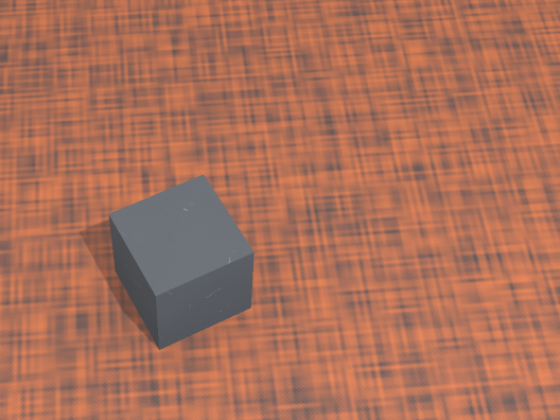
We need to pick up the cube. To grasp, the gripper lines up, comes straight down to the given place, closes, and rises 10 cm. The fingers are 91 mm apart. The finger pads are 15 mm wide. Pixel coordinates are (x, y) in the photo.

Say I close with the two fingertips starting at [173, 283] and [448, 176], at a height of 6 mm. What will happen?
A finger hits the cube on the way in.
